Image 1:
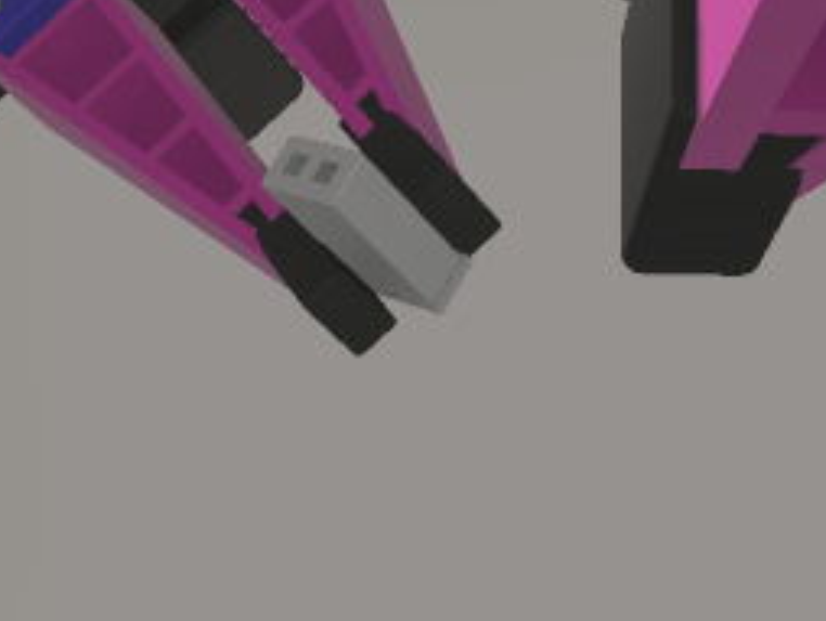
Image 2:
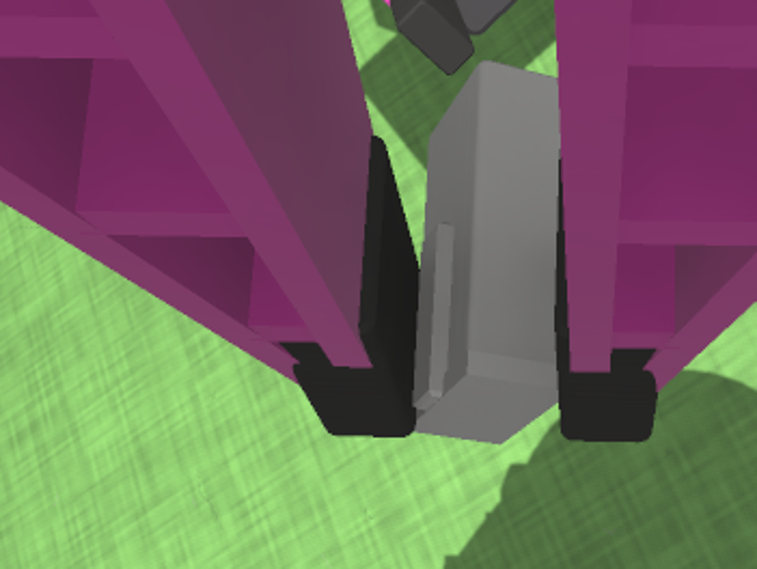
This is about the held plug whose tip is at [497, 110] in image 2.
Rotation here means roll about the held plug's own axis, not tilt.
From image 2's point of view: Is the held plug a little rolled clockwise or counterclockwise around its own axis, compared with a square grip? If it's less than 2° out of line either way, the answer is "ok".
Clockwise

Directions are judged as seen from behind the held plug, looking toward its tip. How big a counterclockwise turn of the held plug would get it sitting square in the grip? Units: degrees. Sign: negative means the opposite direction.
24

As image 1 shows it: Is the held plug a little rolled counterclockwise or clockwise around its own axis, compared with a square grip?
Counterclockwise
